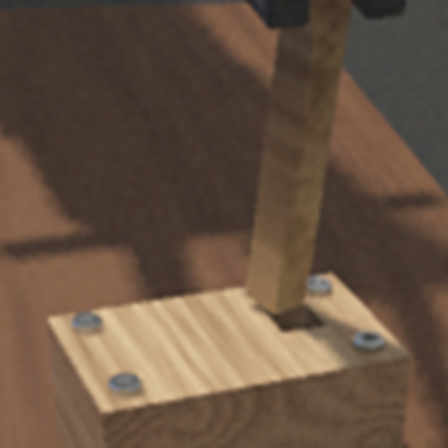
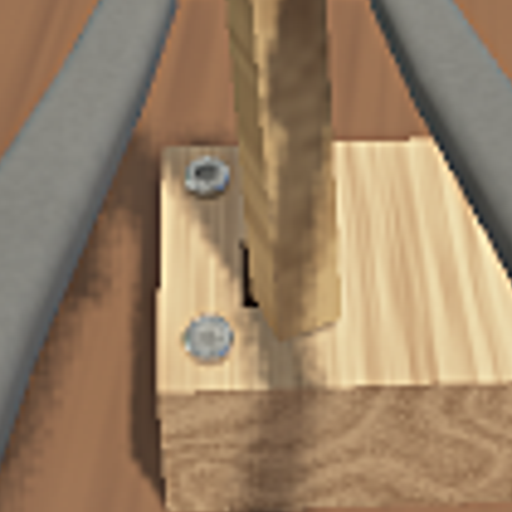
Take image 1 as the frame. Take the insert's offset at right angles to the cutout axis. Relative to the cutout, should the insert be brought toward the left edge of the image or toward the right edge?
It should be brought toward the right edge.

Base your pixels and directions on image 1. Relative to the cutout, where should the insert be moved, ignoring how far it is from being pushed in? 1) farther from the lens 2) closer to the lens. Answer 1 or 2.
2

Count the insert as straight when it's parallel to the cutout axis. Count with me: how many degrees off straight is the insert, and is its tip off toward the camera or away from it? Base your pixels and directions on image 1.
5 degrees, away from the camera.

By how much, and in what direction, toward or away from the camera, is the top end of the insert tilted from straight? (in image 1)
5° toward the camera

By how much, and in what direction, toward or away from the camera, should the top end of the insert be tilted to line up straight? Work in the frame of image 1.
5° away from the camera

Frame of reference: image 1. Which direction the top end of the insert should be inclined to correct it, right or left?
It should be inclined to the left.

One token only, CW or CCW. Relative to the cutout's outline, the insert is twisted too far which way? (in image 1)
CCW

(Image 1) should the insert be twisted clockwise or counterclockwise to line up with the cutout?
clockwise
